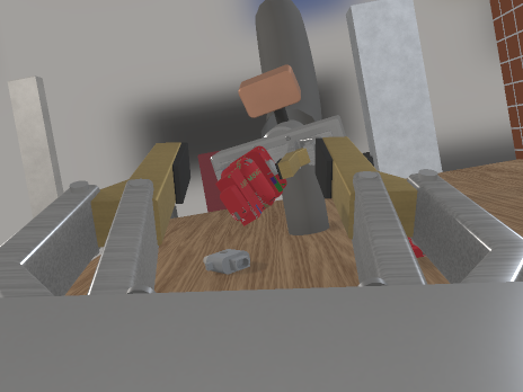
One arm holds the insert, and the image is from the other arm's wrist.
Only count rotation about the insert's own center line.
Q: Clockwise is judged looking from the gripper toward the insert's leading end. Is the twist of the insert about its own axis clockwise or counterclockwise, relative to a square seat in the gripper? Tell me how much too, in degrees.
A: clockwise, 16 deg
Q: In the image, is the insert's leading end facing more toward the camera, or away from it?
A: toward
